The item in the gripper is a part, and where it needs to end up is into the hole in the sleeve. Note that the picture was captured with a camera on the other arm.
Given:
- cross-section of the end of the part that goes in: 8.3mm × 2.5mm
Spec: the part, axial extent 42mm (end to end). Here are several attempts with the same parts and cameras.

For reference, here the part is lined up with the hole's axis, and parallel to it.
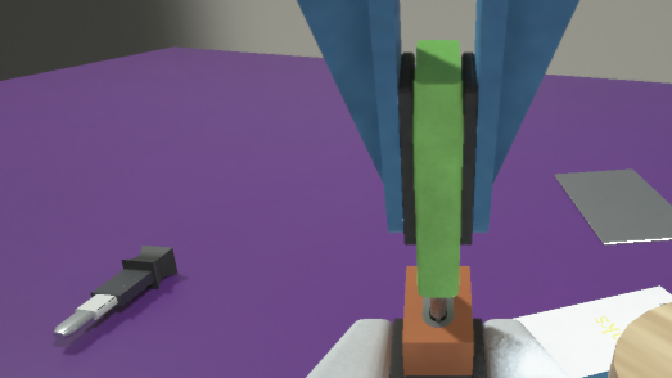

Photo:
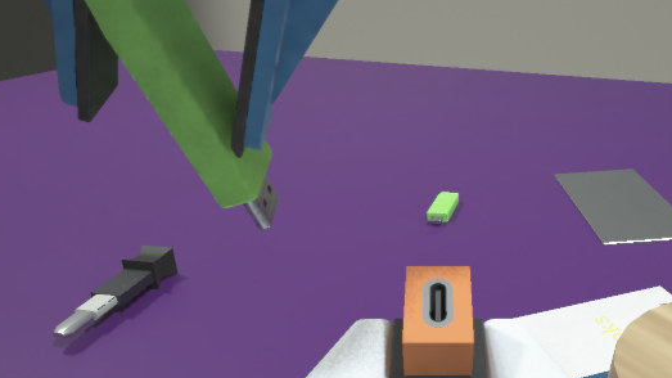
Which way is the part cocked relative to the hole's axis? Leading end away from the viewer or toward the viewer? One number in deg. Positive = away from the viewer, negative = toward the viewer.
-3.6

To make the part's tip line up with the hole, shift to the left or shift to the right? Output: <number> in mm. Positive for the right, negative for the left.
25.2

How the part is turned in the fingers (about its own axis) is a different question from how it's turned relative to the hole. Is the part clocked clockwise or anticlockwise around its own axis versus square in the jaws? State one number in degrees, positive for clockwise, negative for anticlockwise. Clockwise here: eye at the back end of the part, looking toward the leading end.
0.4

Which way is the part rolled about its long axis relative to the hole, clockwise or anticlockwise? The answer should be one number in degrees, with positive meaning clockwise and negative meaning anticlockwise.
-0.5

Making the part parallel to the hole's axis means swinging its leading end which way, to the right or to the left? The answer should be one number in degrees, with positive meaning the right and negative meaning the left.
-18.1
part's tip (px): (269, 213)

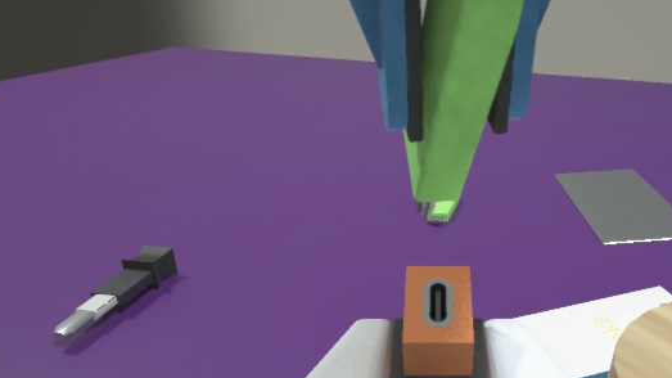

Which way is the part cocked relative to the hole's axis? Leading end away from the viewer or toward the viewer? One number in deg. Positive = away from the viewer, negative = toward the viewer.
18.0

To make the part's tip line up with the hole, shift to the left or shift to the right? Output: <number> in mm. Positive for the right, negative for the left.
2.2

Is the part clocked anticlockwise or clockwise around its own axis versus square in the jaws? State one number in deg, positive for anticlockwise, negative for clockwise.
-1.1

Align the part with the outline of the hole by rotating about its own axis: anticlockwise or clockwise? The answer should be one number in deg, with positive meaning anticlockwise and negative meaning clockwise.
-10.0

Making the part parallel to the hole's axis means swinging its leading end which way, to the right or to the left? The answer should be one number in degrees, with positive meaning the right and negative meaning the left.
9.2
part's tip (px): (422, 192)
